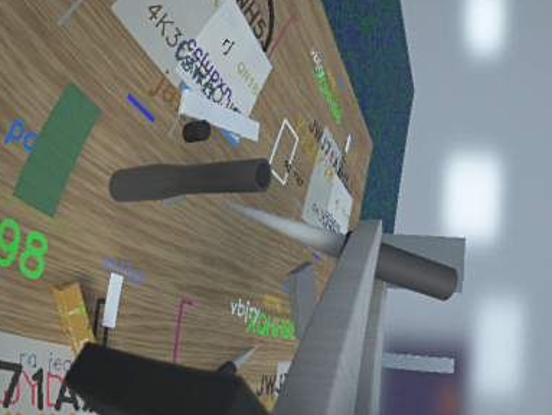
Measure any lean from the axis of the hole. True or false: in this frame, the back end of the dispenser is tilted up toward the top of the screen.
False
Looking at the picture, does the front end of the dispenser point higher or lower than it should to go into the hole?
higher
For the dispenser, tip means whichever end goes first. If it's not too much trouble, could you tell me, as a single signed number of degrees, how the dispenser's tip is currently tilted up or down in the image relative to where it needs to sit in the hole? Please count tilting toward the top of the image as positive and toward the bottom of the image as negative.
+20°
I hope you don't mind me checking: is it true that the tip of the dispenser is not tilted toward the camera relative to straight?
No
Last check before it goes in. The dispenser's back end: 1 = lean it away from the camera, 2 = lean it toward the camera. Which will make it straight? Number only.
2
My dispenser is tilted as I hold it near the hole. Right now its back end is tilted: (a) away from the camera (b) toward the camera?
a
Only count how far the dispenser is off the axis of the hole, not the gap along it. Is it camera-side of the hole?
Yes.
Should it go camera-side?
No.
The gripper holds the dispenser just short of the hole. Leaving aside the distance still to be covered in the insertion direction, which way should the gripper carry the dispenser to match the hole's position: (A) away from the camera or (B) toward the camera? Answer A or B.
A
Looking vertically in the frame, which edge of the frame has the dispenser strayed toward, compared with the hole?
The bottom edge
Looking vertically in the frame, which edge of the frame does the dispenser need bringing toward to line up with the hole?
The top edge
